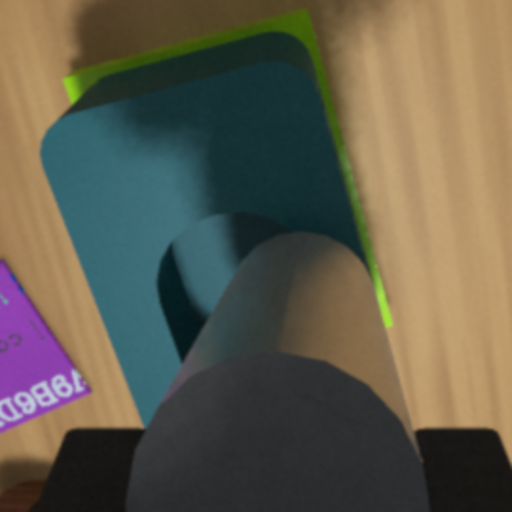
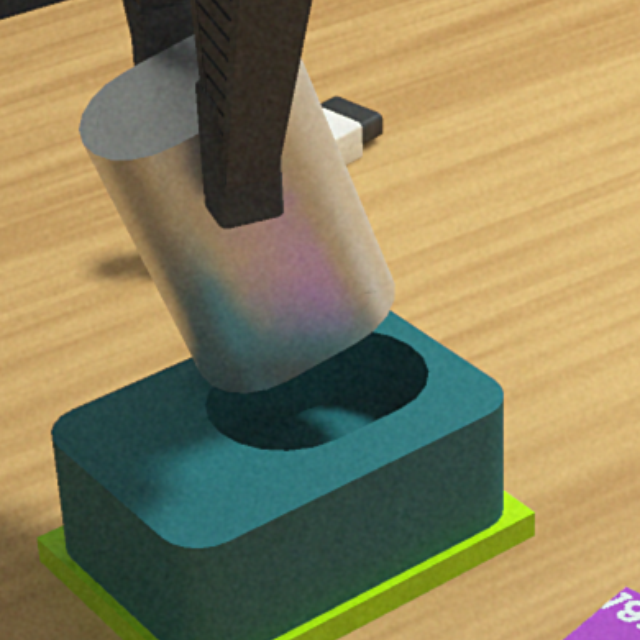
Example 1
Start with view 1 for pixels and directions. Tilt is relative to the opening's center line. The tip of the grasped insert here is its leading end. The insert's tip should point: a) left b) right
a
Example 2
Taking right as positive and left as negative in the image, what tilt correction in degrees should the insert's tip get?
-4°
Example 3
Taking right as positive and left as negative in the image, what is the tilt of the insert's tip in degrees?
4°
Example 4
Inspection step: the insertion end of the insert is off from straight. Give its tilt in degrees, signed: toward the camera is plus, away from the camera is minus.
-18°
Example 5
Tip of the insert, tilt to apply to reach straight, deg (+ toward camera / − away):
18°
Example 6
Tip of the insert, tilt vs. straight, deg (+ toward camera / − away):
-18°
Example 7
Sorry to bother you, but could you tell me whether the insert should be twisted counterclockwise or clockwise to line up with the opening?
Counterclockwise
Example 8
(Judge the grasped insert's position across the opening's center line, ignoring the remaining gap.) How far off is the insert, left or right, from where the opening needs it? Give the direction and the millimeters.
10 mm right
